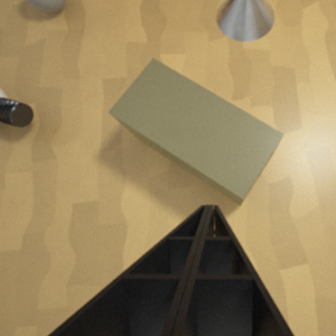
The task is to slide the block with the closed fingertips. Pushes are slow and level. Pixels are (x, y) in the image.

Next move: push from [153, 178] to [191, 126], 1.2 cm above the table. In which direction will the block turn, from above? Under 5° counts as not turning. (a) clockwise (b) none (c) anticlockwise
a
